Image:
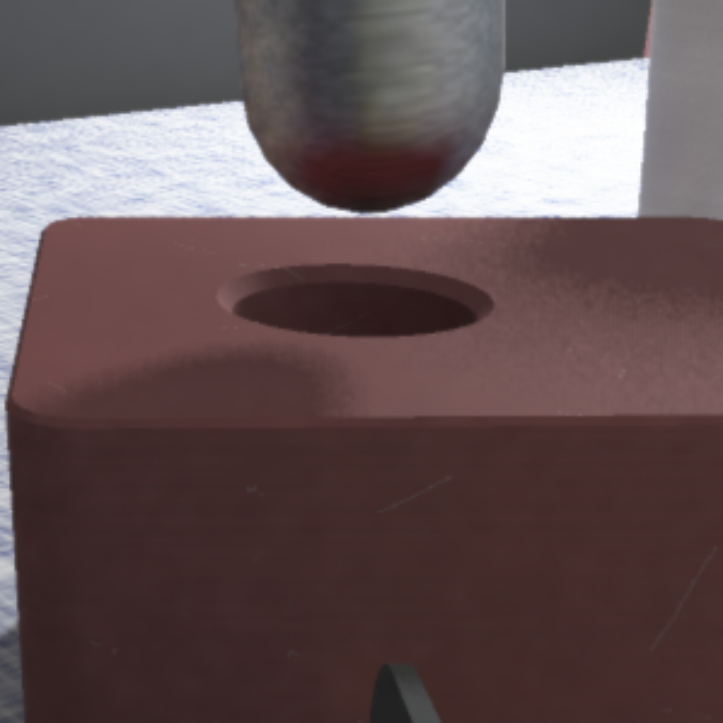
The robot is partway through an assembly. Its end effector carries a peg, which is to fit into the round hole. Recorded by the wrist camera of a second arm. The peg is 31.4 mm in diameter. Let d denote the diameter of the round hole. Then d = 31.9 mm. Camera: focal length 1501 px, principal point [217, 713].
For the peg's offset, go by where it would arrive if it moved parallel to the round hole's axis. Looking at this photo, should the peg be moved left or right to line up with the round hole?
It should be moved left.
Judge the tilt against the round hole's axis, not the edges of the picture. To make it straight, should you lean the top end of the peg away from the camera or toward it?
away
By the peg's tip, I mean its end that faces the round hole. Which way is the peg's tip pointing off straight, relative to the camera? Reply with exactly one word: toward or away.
away
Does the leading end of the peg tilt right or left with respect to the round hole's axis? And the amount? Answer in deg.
5.6 degrees right
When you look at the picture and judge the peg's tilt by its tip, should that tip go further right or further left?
The tip should go further left.
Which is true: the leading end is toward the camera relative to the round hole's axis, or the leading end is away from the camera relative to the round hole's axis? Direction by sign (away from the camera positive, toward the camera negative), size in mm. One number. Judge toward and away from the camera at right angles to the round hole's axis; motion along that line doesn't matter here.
-1.4
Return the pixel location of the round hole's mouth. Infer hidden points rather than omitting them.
[354, 297]
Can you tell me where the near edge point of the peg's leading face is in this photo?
[375, 213]
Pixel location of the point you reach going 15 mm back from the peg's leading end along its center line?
[371, 79]
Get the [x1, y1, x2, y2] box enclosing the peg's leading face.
[350, 201, 400, 214]
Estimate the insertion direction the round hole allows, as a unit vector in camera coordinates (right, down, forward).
[-0.01, 0.86, 0.50]
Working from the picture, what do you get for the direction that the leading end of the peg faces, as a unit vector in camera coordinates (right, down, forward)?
[0.09, 0.84, 0.53]
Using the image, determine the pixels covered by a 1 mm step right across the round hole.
7.7
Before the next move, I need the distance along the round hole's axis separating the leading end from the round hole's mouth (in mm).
11.7
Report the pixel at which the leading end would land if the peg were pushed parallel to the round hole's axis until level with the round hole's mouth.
[369, 301]
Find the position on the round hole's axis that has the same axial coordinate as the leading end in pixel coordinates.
[360, 204]
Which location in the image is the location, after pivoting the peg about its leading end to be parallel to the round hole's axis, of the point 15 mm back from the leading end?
[383, 78]
